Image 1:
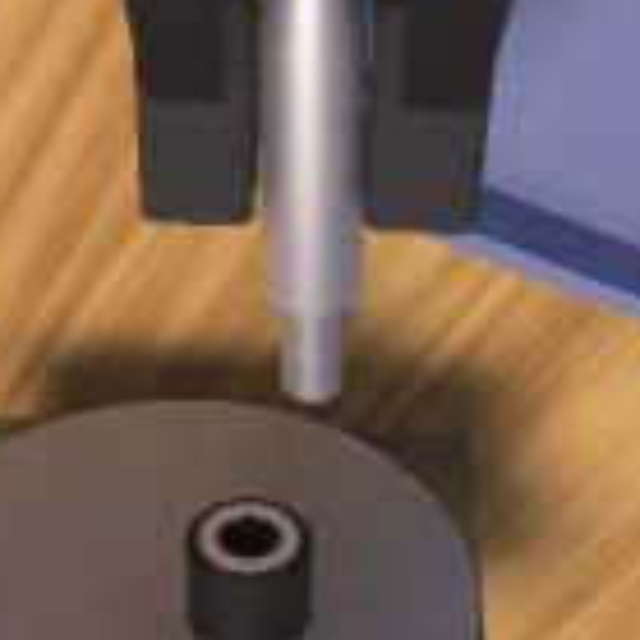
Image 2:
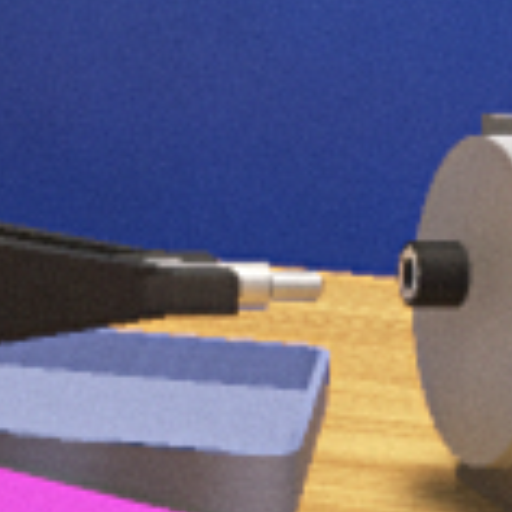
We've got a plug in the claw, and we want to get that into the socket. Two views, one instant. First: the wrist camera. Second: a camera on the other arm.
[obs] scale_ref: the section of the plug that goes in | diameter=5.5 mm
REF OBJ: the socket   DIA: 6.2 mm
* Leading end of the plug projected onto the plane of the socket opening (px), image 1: (307, 515)
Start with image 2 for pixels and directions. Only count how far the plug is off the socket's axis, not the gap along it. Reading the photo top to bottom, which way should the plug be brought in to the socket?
Toward the top
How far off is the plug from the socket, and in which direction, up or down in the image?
2.6 mm down
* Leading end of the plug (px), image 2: (320, 287)
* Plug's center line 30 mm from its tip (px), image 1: (312, 81)
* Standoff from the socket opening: 15.2 mm
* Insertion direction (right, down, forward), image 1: [-0.03, 0.73, 0.68]
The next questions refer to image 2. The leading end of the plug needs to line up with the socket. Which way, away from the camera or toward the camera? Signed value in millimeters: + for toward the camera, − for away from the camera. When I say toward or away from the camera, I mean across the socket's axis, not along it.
6.0
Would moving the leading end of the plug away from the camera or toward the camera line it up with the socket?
Toward
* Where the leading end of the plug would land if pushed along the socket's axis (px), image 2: (397, 288)
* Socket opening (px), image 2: (408, 274)
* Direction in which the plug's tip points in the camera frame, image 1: [0.01, 0.73, 0.68]
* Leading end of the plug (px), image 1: (313, 389)
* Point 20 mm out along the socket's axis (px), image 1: (250, 367)
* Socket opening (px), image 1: (249, 537)
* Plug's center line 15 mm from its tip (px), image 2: (244, 286)
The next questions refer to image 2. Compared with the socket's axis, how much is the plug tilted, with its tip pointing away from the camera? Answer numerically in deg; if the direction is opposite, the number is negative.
2
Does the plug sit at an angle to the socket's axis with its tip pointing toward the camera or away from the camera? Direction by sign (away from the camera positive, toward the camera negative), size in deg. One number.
2
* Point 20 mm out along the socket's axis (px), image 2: (305, 272)
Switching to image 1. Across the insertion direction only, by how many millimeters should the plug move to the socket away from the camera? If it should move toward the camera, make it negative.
-3.5 mm
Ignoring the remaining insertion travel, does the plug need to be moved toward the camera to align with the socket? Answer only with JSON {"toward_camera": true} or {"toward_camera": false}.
{"toward_camera": true}
